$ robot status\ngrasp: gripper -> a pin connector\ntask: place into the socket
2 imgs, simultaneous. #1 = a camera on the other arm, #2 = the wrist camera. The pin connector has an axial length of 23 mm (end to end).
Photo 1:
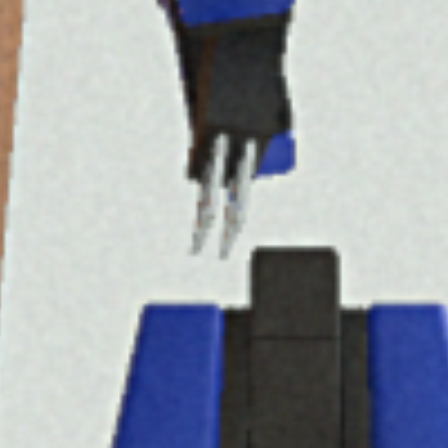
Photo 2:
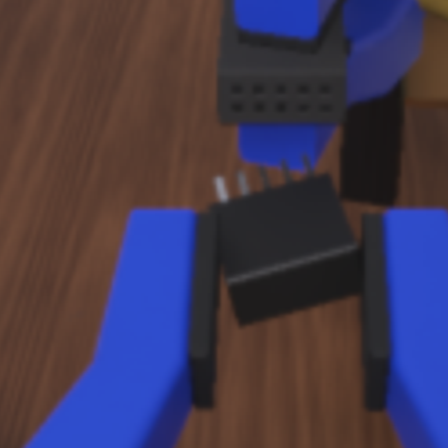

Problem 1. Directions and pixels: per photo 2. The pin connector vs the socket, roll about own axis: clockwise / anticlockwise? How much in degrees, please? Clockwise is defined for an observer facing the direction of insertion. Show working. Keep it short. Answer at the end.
Across its tip, its midline runs from [218, 190] to [309, 165]
Matched to the socket, that would run from [217, 181] to [310, 173]
So it's rolled about 12° anticlockwise
Answer: Anticlockwise, 12 deg
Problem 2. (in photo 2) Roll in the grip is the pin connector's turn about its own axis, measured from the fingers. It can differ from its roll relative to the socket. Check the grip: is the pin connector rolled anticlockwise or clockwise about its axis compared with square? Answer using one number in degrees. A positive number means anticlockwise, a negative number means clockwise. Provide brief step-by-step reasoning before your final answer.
Across its tip, its midline runs from [218, 190] to [309, 165]
Square in the fingers, that would run from [217, 181] to [310, 174]
So it's rolled about 12° anticlockwise
Answer: +12
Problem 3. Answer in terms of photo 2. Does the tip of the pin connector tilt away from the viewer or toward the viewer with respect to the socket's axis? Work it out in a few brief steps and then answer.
Tip at [264, 177]
20 mm back along its center line: [292, 270]
If it were straight, that would be at [260, 290]
The difference has a component of 17.4 px toward the viewer
At about 7.46 px/mm, that's 17.4 / 7.46 = 2.3 mm
Its back end leans asin(2.3 / 20) = 7° that way, so its tip points away from the viewer
Answer: Away
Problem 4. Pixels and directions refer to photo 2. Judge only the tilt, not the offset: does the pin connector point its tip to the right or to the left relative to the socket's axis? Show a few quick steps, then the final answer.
Tip at [264, 177]
20 mm back along its center line: [292, 270]
If it were straight, that would be at [260, 290]
The difference has a component of 31.3 px to the right
At about 9.72 px/mm, that's 31.3 / 9.72 = 3.2 mm
Its back end leans asin(3.2 / 20) = 9° that way, so its tip points to the left
Answer: Left
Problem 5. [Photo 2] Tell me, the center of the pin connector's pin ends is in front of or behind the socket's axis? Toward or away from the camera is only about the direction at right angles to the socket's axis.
Behind
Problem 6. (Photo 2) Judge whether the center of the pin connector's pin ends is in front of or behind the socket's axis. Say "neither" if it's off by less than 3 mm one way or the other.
Behind
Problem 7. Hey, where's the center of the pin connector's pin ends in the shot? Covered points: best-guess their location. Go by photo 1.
[217, 238]
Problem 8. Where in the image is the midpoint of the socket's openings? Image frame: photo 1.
[294, 287]
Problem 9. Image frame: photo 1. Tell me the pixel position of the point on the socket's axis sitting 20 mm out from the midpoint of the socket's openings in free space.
[294, 93]
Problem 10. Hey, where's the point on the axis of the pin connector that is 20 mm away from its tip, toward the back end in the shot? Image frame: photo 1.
[244, 34]
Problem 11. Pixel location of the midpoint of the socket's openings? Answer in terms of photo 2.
[281, 99]
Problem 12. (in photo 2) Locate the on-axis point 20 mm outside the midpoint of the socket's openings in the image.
[280, 202]
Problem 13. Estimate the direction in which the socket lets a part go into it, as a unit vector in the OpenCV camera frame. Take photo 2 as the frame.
[0.02, -0.63, 0.78]
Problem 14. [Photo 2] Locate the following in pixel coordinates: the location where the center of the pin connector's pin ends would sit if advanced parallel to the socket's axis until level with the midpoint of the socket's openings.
[265, 148]
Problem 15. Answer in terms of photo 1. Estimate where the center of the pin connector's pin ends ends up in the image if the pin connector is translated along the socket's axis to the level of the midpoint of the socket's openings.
[216, 298]
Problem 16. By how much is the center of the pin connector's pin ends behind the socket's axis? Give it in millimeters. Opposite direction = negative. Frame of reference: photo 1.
+2.2
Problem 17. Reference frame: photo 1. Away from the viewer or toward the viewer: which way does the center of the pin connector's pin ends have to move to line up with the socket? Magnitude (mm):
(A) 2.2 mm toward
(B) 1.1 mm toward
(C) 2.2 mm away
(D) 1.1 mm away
A
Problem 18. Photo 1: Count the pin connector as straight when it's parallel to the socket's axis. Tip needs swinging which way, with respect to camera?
Toward the camera.
